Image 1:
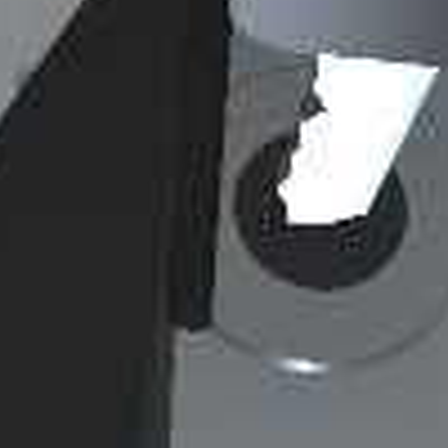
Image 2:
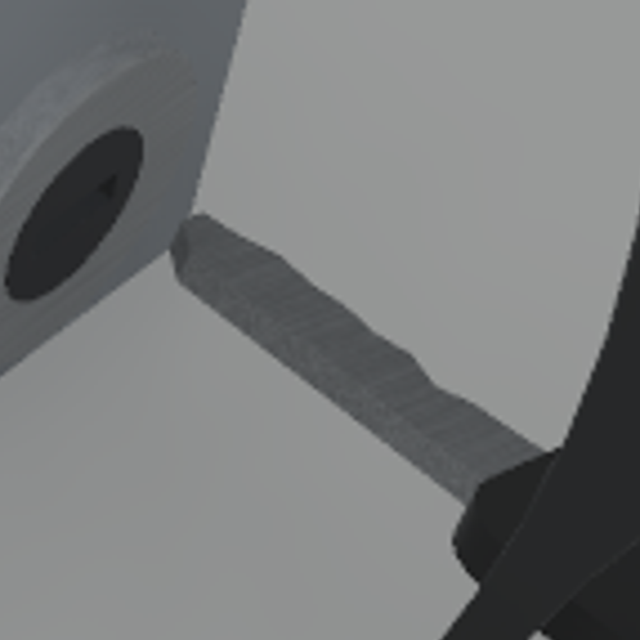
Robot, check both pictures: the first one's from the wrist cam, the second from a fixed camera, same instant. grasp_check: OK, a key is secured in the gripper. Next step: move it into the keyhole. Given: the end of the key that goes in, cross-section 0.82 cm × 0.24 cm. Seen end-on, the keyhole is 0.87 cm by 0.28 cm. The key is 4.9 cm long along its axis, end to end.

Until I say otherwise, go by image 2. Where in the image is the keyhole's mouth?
(74, 215)

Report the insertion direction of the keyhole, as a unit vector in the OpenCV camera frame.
[-0.71, -0.60, 0.36]

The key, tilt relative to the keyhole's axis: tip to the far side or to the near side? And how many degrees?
Far side, 2°

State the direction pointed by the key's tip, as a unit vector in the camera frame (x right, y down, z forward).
[-0.68, -0.62, 0.39]

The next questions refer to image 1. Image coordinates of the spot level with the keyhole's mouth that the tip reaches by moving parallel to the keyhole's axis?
(295, 240)

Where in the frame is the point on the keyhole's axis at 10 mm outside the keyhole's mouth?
(336, 160)

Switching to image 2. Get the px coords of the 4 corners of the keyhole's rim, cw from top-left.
(36, 231), (118, 170), (111, 199), (30, 260)

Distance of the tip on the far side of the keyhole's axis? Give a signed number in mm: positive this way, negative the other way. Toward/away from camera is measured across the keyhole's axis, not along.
0.2

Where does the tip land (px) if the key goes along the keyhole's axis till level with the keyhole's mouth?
(106, 172)

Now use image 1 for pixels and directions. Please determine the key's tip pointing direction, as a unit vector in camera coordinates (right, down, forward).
[-0.20, 0.54, 0.81]

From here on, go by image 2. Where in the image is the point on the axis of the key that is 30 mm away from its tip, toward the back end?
(520, 487)

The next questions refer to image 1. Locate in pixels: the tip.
(305, 208)

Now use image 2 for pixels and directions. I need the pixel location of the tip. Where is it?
(186, 230)

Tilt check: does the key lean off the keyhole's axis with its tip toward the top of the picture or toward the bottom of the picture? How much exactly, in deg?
Up, 2°

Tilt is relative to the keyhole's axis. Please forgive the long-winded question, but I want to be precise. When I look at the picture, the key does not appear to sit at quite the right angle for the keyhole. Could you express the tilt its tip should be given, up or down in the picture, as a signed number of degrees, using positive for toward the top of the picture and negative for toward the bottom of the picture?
-2°

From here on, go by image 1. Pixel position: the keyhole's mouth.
(320, 207)

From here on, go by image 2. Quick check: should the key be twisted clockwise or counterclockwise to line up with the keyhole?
counterclockwise

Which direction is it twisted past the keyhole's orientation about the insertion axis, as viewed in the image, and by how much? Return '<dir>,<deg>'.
clockwise,19
